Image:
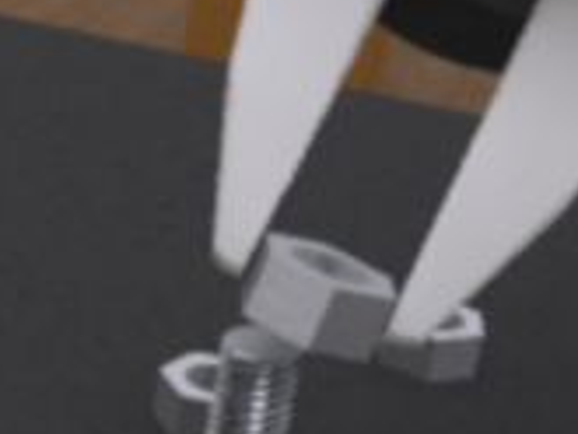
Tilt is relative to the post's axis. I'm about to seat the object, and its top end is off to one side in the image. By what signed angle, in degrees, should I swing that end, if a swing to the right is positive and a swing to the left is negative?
-13°
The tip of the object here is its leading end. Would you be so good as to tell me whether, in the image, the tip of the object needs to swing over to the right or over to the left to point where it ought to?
It needs to swing 13° over to the right.
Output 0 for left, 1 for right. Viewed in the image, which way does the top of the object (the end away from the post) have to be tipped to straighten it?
0
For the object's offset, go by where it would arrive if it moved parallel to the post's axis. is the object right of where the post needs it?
yes
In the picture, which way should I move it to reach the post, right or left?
left
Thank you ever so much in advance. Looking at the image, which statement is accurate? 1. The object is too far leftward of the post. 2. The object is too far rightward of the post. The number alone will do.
2
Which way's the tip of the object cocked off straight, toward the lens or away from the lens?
Toward
